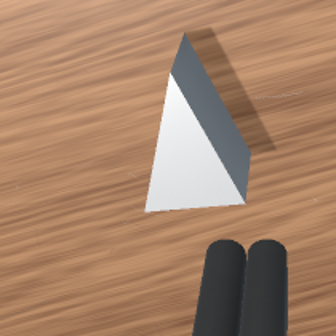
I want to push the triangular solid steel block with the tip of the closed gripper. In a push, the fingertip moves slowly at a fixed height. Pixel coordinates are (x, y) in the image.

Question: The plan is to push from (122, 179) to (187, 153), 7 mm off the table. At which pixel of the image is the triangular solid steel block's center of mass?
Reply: (193, 139)

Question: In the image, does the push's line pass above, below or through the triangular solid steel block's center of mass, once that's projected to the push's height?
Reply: Below it

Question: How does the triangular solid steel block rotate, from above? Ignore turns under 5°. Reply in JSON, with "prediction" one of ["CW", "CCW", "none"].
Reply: {"prediction": "CCW"}
